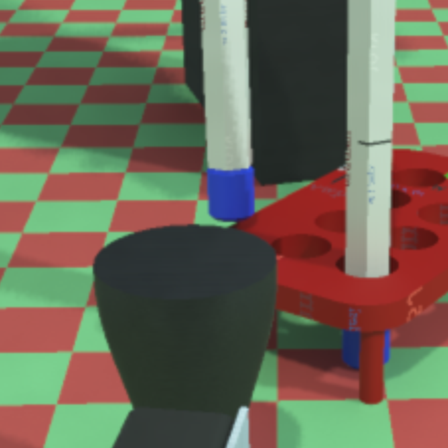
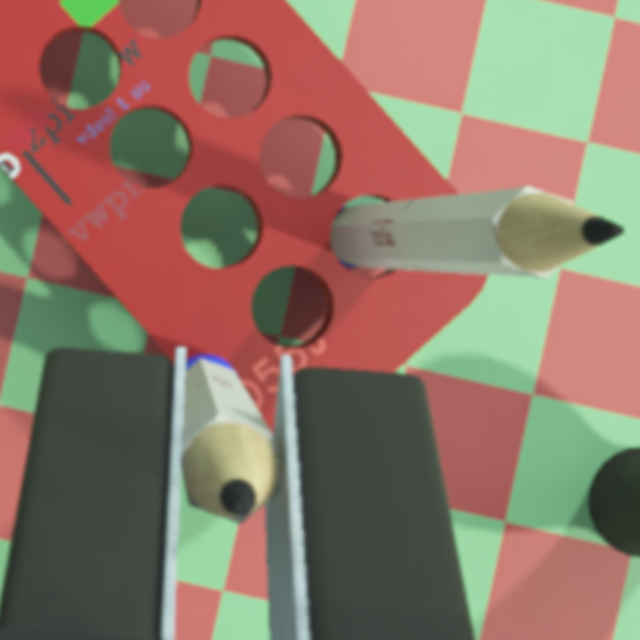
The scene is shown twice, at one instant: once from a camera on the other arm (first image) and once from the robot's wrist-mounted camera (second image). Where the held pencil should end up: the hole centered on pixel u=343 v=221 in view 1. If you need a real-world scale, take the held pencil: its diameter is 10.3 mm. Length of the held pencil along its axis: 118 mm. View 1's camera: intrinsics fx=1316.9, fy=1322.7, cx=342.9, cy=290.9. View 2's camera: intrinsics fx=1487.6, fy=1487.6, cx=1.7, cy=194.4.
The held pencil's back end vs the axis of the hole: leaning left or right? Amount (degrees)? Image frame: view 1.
1 degree left
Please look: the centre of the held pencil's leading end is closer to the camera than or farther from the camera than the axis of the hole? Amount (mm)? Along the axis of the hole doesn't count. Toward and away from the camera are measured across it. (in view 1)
3 mm closer
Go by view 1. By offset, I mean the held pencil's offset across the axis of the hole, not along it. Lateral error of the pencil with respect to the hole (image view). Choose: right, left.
Left
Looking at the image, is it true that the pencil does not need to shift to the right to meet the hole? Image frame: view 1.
No
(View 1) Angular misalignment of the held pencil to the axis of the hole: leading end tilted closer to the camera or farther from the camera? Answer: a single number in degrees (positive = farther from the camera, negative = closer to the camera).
-6
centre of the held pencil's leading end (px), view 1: [231, 216]
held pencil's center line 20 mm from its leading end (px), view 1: [228, 128]
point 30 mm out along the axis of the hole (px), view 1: [345, 92]
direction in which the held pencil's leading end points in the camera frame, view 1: [0.01, 0.95, 0.33]
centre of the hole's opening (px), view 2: [221, 226]
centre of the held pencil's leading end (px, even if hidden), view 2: [205, 386]
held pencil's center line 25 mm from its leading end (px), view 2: [209, 400]
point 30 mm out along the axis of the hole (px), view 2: [253, 223]
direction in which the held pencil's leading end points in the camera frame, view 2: [0.11, 0.05, 0.99]
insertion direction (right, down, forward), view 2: [0.00, 0.03, 1.00]
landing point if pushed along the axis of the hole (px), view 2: [203, 384]
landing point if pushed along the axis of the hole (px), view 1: [232, 226]
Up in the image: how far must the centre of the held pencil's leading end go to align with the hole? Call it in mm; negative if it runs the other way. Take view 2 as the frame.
25
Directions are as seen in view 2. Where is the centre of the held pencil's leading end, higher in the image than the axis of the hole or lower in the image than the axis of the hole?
lower
